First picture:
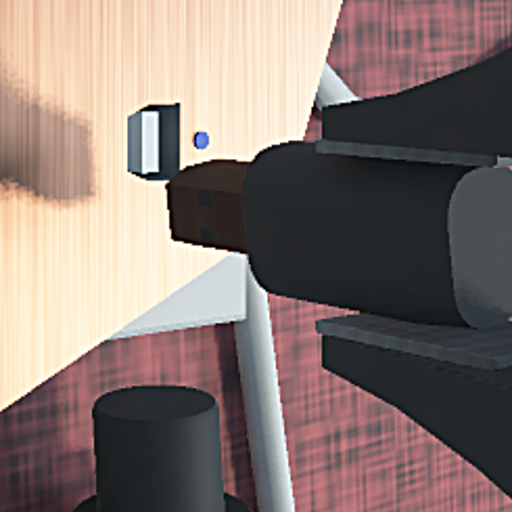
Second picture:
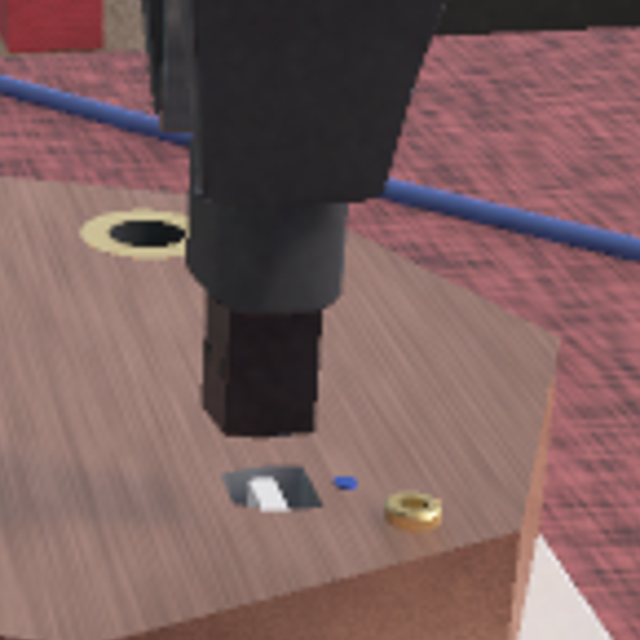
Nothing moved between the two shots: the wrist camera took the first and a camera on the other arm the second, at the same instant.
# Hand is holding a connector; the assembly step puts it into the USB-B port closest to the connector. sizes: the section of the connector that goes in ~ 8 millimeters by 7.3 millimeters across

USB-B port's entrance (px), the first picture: (154, 142)
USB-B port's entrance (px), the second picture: (270, 488)
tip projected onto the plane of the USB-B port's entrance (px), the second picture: (248, 518)
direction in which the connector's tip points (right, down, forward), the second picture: [0.03, 0.92, 0.40]
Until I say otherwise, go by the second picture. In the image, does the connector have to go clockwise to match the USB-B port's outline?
Yes.
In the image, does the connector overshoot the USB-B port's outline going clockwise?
No.
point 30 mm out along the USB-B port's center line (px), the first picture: (378, 163)
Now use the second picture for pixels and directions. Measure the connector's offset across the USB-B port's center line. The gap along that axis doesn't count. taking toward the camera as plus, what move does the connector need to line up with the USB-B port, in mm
-6 mm
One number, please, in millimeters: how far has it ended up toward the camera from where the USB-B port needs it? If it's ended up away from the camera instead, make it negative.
+6 mm
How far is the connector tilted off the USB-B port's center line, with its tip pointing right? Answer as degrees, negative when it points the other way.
0.0
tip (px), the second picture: (254, 418)
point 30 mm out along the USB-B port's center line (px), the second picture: (290, 158)
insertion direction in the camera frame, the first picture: [-0.55, 0.00, 0.83]
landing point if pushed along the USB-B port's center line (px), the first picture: (132, 195)
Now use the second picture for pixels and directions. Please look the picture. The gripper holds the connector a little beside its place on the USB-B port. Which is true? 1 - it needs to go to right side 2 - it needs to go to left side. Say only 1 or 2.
1
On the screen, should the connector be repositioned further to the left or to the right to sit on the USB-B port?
It should be repositioned further to the right.
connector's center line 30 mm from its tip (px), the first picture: (442, 239)
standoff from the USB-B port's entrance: 9 mm
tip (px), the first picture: (193, 204)
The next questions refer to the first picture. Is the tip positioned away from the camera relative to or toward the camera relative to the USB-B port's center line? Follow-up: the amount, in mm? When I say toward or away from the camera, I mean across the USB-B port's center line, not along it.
toward, 2 mm
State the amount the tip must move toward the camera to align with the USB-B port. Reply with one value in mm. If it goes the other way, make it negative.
-2
